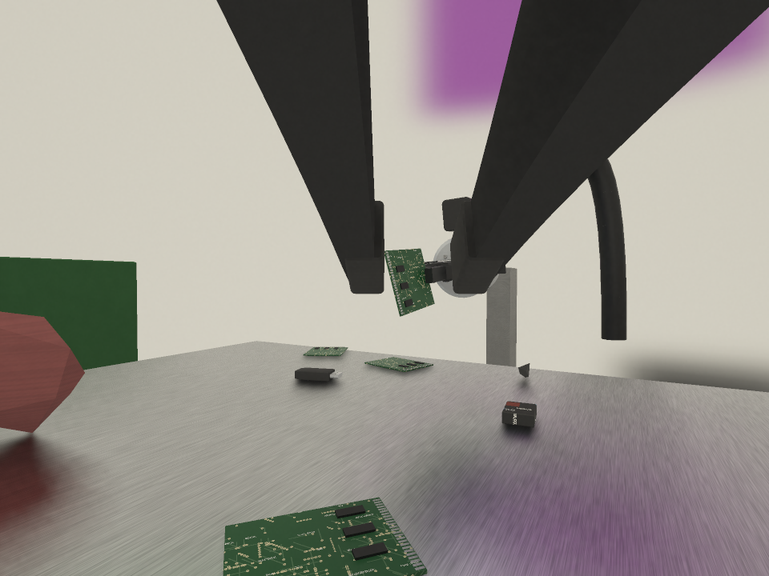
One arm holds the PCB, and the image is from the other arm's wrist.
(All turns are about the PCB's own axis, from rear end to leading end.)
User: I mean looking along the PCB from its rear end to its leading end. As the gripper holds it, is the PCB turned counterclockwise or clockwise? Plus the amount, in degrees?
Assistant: 10° clockwise
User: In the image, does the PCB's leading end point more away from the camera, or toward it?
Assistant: Toward
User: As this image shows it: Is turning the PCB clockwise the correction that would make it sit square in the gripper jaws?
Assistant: Yes
